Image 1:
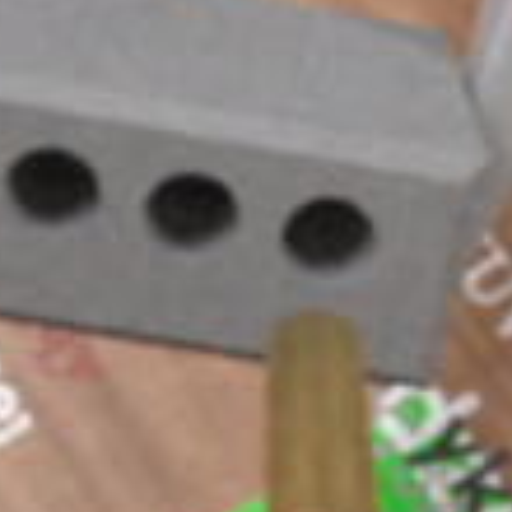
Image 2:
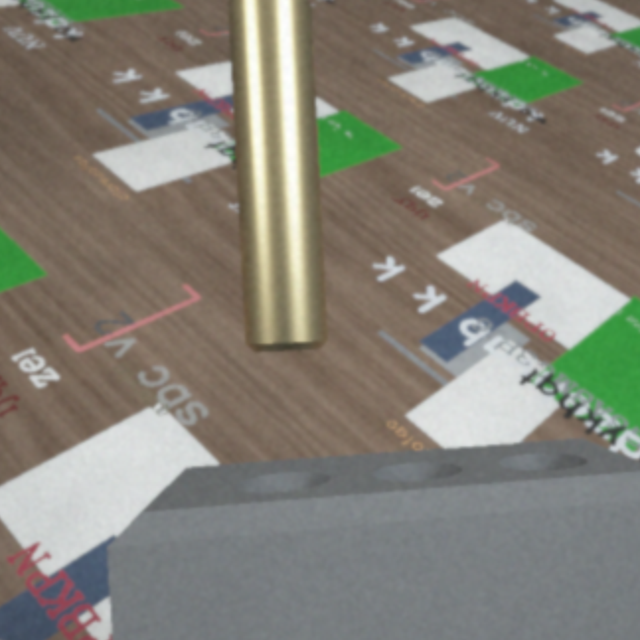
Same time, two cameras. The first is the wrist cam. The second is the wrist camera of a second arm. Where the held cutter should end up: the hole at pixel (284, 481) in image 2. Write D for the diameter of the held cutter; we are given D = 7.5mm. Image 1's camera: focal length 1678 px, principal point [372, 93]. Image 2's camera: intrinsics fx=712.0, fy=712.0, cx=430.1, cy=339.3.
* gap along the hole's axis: 11 mm
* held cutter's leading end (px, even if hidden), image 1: [313, 349]
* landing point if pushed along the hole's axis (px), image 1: [310, 289]
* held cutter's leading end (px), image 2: [287, 350]
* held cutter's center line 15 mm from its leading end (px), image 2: [279, 185]
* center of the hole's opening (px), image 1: [328, 241]
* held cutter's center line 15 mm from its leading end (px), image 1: [317, 447]
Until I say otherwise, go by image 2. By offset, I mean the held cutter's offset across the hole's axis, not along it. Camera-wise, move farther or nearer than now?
Nearer
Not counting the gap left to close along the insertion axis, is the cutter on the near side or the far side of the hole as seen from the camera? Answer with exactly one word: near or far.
far
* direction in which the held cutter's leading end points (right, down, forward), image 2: [0.05, 1.00, 0.01]
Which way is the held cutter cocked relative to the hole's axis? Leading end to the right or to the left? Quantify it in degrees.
0.0°
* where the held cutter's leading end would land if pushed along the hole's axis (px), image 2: [293, 471]
